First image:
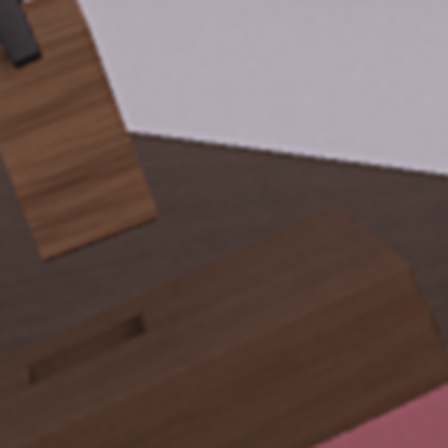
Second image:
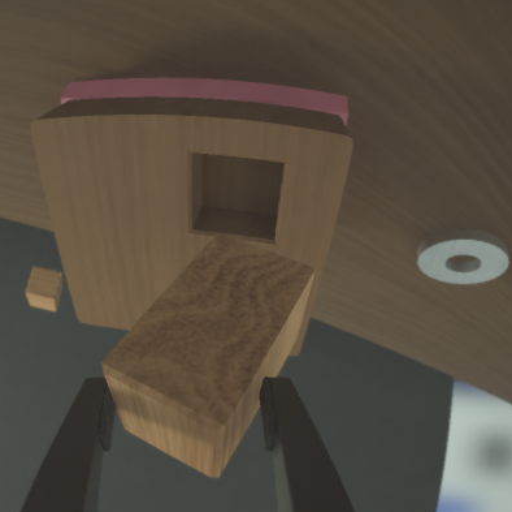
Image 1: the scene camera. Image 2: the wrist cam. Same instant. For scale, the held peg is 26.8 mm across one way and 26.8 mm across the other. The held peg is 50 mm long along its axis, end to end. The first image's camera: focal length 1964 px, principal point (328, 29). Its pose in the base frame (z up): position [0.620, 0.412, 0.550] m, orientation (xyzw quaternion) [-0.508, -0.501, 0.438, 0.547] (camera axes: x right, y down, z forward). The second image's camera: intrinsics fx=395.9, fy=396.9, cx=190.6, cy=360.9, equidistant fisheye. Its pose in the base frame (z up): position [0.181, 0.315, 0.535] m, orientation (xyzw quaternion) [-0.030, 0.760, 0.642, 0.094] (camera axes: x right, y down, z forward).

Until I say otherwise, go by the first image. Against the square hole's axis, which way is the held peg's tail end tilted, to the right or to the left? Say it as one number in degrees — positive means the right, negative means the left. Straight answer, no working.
3
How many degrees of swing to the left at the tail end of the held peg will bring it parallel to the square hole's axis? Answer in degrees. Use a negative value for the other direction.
3
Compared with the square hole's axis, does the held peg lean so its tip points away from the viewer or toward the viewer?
Away
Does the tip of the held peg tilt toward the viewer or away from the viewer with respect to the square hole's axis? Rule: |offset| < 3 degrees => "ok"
Away
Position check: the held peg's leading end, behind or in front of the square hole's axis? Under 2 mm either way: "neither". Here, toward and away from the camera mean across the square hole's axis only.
Behind
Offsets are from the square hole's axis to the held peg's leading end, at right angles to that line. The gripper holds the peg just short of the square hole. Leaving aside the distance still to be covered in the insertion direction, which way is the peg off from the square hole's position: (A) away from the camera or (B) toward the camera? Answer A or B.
A
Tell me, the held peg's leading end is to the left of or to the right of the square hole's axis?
Right
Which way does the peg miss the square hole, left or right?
right
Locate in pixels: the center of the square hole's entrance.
(83, 346)
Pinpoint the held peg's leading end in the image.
(93, 217)
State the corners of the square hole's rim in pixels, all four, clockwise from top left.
(27, 360), (137, 310), (143, 332), (26, 385)
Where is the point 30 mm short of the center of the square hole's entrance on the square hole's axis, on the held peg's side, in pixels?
(28, 222)
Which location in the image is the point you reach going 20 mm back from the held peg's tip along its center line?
(65, 141)
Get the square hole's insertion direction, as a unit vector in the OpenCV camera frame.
[0.39, 0.92, 0.09]
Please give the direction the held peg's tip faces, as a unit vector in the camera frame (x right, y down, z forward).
[0.27, 0.88, 0.40]
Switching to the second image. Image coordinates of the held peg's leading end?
(262, 285)
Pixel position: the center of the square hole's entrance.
(235, 198)
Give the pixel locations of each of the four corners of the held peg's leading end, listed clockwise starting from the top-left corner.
(224, 236), (311, 267), (295, 331), (221, 300)
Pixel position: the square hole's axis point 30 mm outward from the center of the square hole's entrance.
(219, 253)
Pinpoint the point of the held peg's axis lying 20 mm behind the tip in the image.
(228, 334)
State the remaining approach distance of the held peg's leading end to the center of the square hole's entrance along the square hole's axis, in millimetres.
24 mm
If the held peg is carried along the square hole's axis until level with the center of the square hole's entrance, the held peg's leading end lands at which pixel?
(267, 239)
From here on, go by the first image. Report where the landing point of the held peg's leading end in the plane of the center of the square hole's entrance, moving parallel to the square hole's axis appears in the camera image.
(136, 312)
